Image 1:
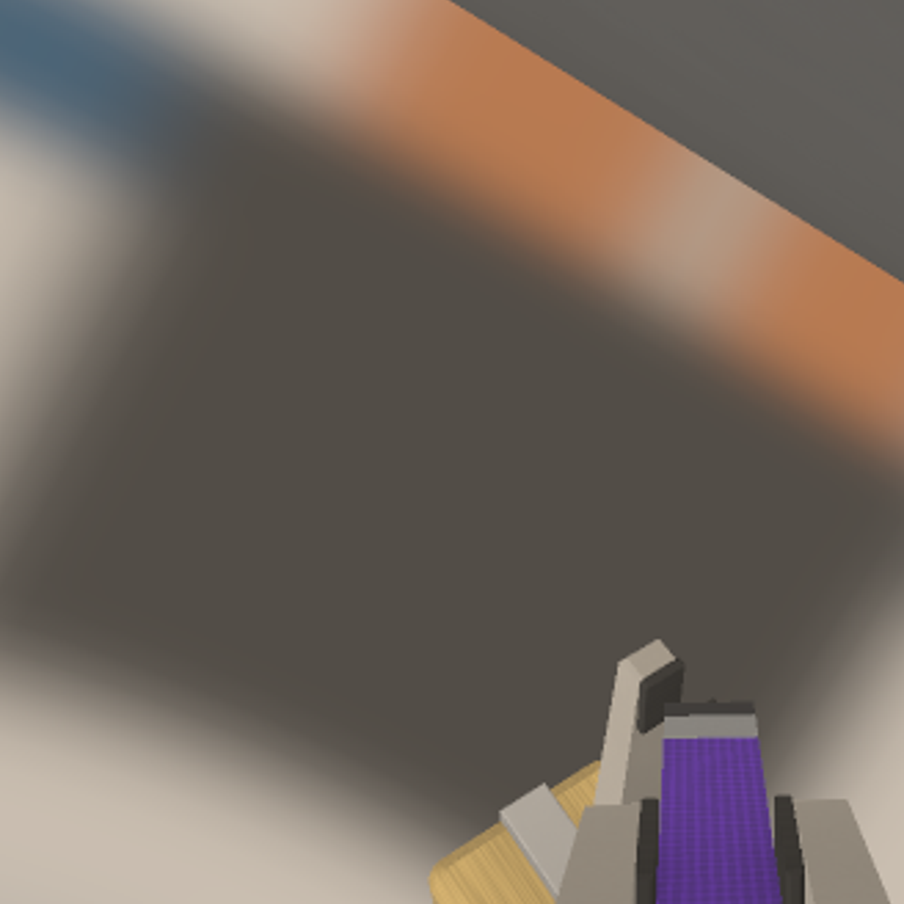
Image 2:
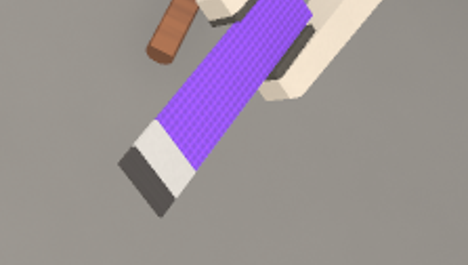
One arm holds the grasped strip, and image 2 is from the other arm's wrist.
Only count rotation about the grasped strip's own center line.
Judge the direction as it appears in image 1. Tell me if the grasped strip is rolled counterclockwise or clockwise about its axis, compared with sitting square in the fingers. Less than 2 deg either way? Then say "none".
none
